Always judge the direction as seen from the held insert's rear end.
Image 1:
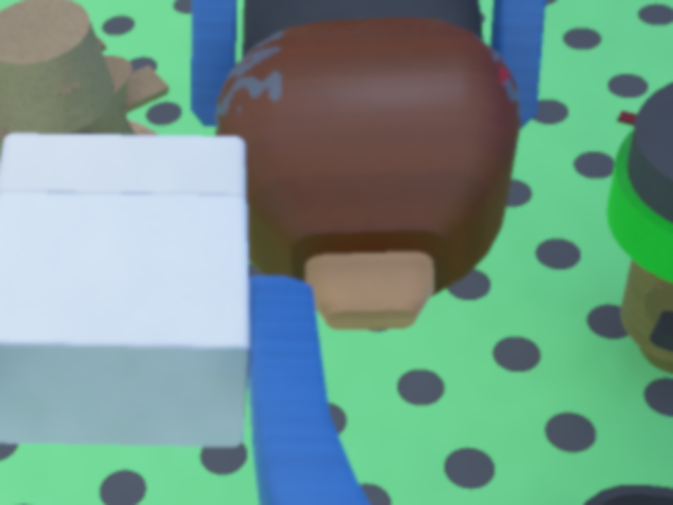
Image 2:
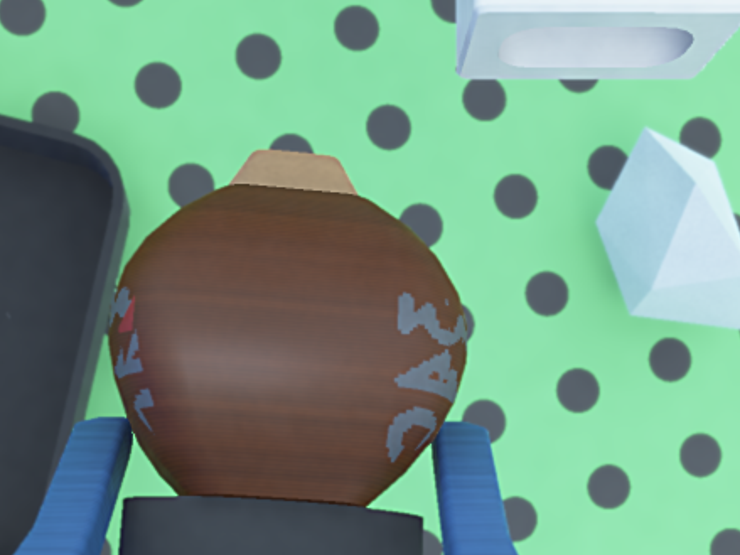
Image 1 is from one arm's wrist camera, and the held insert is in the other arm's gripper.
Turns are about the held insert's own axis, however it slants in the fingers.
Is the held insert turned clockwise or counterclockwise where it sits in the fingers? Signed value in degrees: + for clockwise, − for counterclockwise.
7
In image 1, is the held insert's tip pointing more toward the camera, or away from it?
toward
